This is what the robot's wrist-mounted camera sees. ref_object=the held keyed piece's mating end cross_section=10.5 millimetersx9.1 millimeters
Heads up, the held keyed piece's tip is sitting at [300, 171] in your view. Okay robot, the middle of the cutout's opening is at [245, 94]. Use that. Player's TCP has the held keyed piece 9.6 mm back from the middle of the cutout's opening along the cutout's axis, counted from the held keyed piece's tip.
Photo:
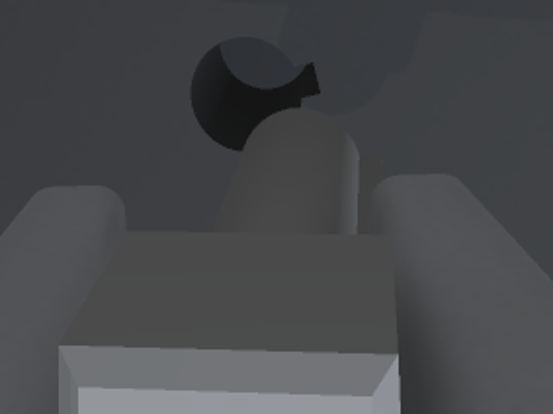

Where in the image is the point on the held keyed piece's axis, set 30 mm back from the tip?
[265, 352]
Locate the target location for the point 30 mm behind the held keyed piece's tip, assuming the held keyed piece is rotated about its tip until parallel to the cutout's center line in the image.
[270, 372]
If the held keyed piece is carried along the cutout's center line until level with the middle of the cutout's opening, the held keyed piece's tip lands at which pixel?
[306, 133]
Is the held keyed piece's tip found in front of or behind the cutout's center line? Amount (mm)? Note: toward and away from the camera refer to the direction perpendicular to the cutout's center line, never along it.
behind, 1.6 mm
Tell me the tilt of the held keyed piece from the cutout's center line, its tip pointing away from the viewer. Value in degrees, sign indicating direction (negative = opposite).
1.5
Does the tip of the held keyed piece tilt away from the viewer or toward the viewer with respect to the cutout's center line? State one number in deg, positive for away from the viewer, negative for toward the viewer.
1.5
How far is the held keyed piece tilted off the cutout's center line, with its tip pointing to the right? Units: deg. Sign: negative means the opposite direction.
0.9
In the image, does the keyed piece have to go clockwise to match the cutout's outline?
No.
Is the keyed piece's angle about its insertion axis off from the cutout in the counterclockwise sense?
No.
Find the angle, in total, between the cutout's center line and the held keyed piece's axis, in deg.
1.7°
